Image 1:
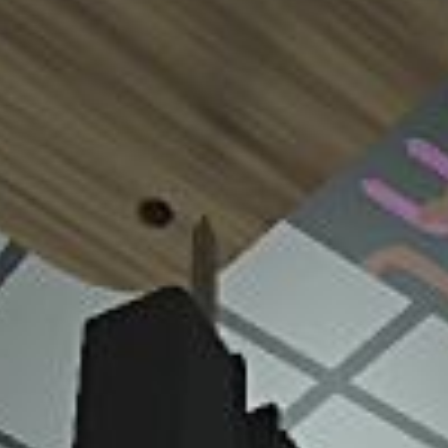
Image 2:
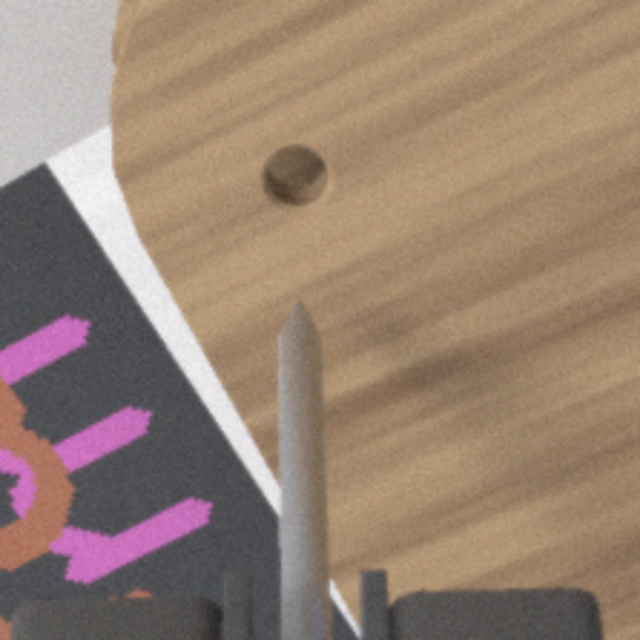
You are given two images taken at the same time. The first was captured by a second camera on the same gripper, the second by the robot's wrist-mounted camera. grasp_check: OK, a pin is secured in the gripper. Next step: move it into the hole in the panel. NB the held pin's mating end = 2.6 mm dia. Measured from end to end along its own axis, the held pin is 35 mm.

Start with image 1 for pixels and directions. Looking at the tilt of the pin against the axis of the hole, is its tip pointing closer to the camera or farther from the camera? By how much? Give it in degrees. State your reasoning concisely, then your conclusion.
Tip at (204, 215)
10 mm back along its center line: (203, 275)
If it were straight, that would be at (186, 281)
The difference has a component of 9.1 px closer to the camera
At about 7.04 px/mm, that's 9.1 / 7.04 = 1.3 mm
Its rear end leans asin(1.3 / 10) = 7° that way, so its tip points farther from the camera
So: farther, 7 degrees

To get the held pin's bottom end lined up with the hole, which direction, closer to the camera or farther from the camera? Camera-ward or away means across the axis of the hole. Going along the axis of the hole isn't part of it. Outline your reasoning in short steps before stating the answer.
Image 1: tip at (204, 215), hole at (154, 213)
Image 2: tip at (298, 302), hole at (297, 179)
Let g be the gap along the axis, d the offset away from image 1's camera, and s the offset to the right in image 1
s ≈ 5.1 mm
In image 1 it looks -1.4 mm out along the axis: 0.69 g + 0.73 d - 0.02 s = -1.4
In image 2 it looks 7.2 mm out along the axis: 0.36 g - 0.63 d + 0.69 s = 7.2
Solving: g = 2.7 mm, d = -4.3 mm
So: farther

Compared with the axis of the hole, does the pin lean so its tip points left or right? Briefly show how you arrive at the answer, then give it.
Tip at (204, 215)
10 mm back along its center line: (203, 275)
If it were straight, that would be at (186, 281)
The difference has a component of 15.1 px right
At about 9.98 px/mm, that's 15.1 / 9.98 = 1.5 mm
Its rear end leans asin(1.5 / 10) = 9° that way, so its tip points left
So: left
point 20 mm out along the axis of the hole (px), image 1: (114, 346)
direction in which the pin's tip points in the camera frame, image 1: [-0.01, -0.67, 0.75]
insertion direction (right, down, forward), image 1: [0.17, -0.72, 0.67]
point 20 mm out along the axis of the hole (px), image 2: (302, 320)
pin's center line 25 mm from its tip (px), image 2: (305, 582)
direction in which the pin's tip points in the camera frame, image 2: [-0.03, -0.74, 0.67]
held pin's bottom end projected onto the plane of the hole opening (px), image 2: (298, 283)
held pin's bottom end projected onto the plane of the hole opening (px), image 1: (208, 198)
